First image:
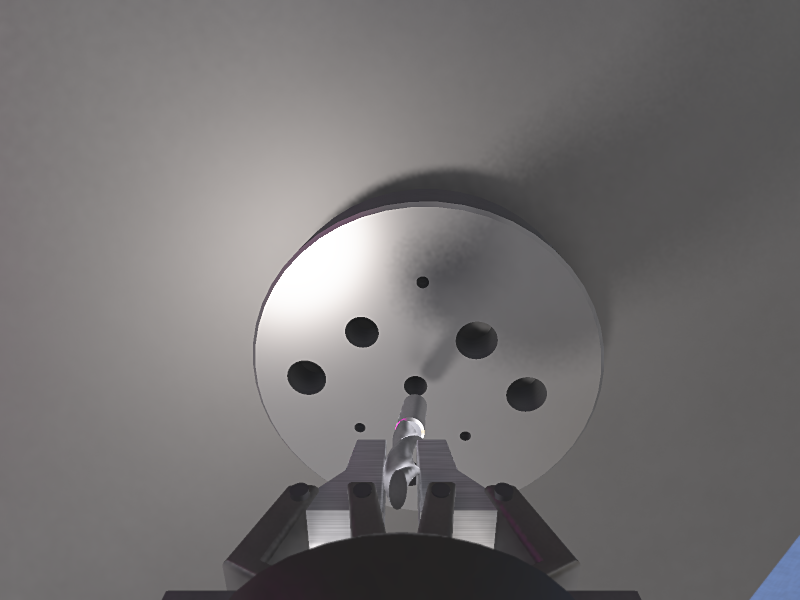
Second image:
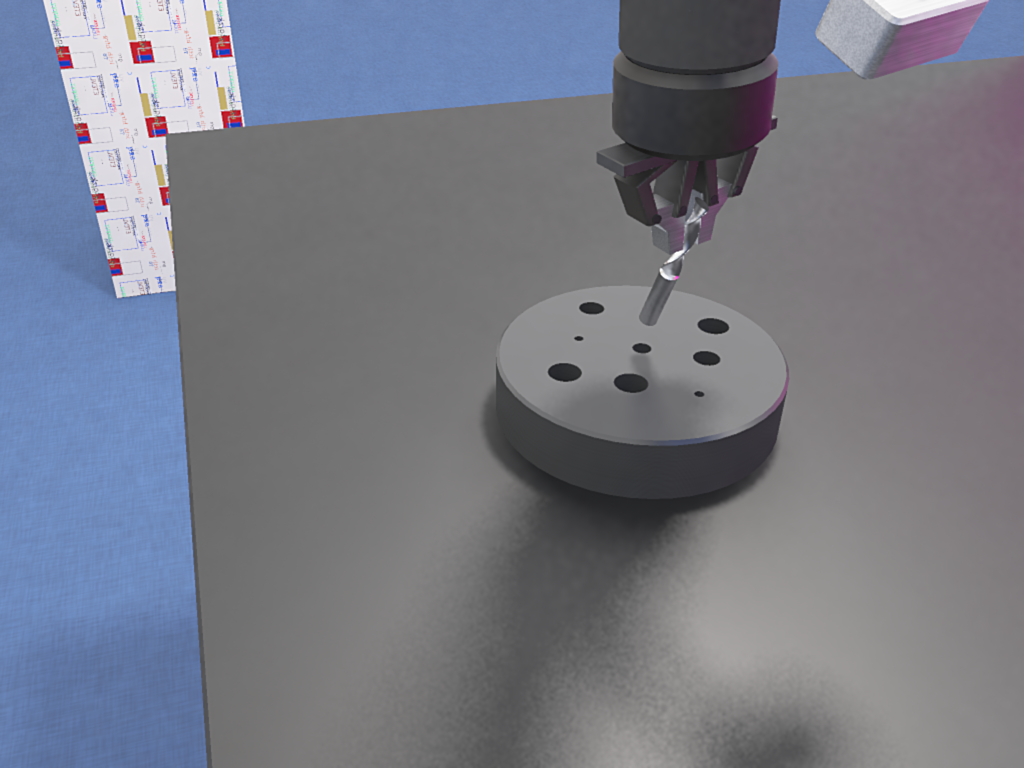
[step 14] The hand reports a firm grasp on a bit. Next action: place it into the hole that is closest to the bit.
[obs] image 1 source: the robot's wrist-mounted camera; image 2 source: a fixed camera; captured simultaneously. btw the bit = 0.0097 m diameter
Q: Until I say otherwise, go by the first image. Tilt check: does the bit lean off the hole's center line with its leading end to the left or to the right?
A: Right

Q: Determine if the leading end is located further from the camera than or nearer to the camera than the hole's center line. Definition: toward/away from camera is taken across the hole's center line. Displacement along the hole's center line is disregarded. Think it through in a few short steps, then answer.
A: The first image: leading end at (415, 405), hole at (415, 386)
The second image: leading end at (647, 320), hole at (641, 348)
Let g be the gap along the axis, d the offset away from the first image's camera, and s the offset to the right in the first image
s ≈ 0.3 mm
In the first image it looks 7.7 mm out along the axis: 0.52 g + 0.85 d = 7.7
In the second image it looks 14.7 mm out along the axis: 0.85 g + 0.41 d - 0.33 s = 14.7
Solving: g = 18.5 mm, d = -2.3 mm
Final answer: Nearer

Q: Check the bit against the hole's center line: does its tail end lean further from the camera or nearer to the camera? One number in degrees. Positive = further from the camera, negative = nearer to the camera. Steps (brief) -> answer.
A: If it were straight, the bit would be seen about 34° from end-on
It's seen about 14° from end-on
Its tail end leans 34 - 14 = 20° nearer to the camera, so its leading end points further from the camera
Final answer: -20
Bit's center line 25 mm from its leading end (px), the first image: (411, 423)
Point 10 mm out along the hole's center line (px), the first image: (414, 398)
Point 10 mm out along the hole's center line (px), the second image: (643, 332)
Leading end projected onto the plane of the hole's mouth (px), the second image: (644, 350)
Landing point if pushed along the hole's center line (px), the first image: (416, 381)
